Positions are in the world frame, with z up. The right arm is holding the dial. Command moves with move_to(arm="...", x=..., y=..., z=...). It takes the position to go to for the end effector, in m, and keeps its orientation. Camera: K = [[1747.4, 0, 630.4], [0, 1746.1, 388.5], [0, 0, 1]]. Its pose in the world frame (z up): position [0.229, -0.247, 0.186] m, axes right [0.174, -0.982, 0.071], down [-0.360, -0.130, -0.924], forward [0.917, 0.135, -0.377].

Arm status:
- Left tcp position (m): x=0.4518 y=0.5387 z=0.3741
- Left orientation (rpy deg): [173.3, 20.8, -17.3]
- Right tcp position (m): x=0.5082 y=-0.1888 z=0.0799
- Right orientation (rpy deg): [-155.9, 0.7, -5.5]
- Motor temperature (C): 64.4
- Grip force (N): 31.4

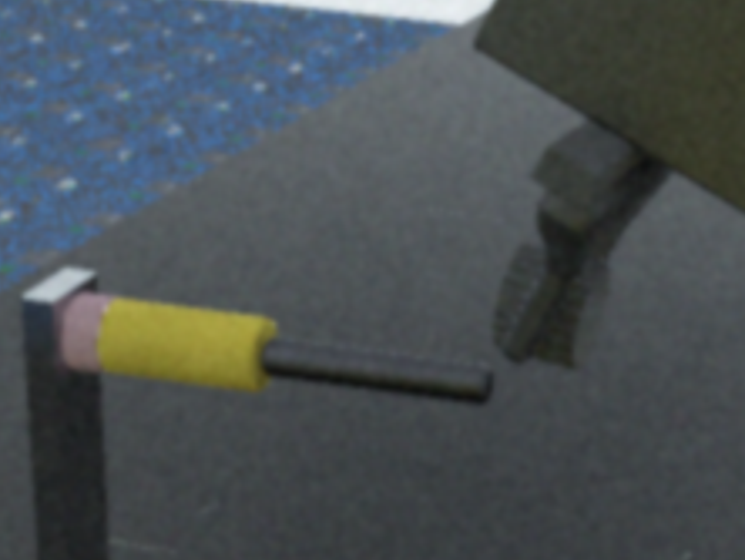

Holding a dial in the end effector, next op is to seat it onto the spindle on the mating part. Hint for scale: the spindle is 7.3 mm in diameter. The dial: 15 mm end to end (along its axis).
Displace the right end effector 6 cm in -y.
move_to(arm="right", x=0.5082, y=-0.2488, z=0.0799)
